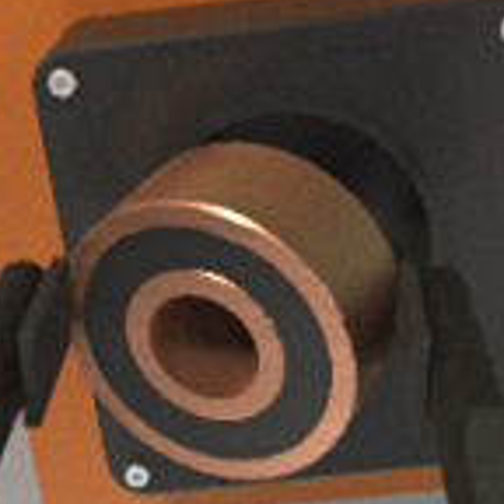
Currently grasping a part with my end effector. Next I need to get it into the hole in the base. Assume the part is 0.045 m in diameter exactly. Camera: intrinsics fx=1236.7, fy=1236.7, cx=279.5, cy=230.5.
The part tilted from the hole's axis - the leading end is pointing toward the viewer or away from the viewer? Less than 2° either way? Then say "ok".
toward
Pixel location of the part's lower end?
(259, 279)
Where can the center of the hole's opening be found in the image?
(289, 253)
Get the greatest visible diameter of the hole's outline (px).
284
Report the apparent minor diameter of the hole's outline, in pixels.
261
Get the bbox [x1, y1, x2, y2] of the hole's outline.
[147, 116, 431, 379]
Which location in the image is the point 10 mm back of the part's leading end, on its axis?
(232, 312)
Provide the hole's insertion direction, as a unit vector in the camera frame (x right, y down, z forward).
[0.01, -0.36, 0.93]
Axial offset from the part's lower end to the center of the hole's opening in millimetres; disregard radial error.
11.1 mm
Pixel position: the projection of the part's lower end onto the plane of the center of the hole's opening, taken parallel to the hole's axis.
(261, 251)
